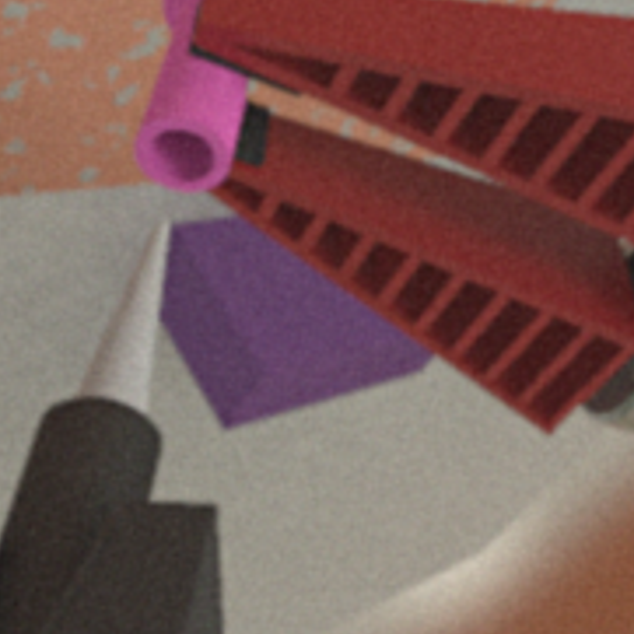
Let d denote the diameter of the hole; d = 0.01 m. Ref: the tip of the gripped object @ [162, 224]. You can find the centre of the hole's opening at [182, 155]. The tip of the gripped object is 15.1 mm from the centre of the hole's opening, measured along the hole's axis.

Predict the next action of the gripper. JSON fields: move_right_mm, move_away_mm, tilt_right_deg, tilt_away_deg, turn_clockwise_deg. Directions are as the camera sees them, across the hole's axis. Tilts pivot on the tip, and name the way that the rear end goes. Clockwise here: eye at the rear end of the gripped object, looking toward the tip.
{"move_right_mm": 0.0, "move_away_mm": 0.0, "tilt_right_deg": 0, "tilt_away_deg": 0, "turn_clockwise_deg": 0}
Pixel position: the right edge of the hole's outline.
[214, 165]
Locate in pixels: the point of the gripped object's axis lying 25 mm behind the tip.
[122, 363]
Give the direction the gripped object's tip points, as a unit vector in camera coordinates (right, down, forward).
[0.04, -0.67, 0.74]
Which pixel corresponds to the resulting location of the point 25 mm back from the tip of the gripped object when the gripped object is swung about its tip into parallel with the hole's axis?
[122, 363]
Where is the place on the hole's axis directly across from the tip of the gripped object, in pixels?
[162, 224]
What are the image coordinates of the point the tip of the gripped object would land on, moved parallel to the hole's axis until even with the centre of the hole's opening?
[182, 155]
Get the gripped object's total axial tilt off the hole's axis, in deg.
0°
